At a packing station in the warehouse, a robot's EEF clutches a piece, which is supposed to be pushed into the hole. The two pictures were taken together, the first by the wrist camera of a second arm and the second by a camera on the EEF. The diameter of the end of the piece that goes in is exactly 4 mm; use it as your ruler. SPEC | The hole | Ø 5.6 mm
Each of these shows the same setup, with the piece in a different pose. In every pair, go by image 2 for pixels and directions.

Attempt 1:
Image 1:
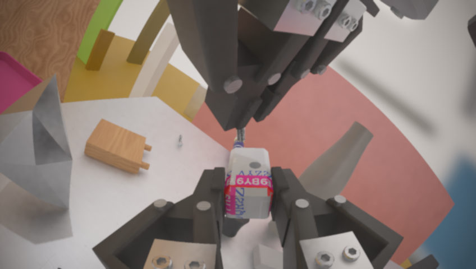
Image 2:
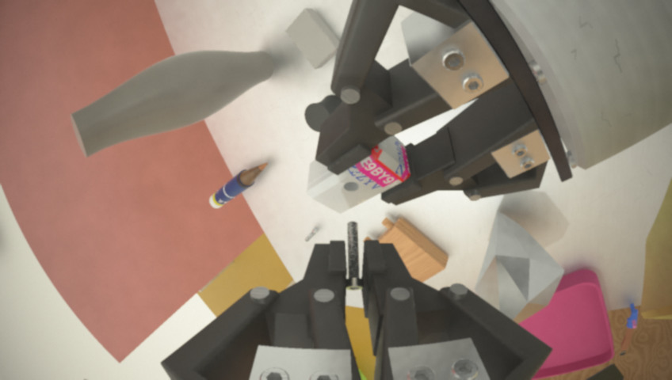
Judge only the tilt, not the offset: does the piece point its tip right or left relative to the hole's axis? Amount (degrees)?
Left, 1°
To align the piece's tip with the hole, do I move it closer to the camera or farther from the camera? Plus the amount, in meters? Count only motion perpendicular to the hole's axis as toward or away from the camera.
Closer, 0.0093 m
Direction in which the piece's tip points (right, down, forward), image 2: [0.01, -0.81, 0.59]
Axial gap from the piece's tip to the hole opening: 0.0097 m

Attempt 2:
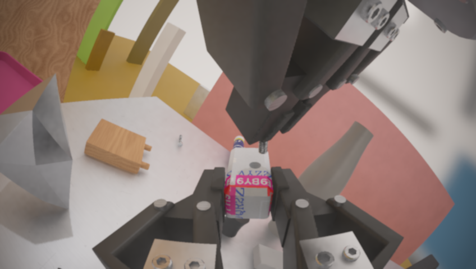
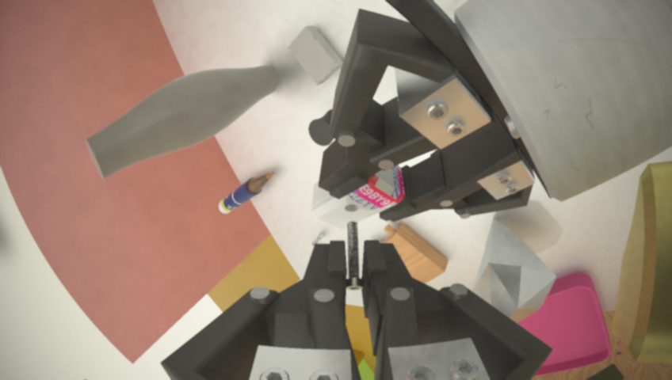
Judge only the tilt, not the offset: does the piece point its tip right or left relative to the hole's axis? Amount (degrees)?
Left, 1°
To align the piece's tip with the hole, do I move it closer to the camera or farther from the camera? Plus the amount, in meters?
Farther, 0.0041 m
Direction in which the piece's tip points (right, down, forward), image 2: [0.01, -0.81, 0.59]
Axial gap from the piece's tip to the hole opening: 0.0091 m
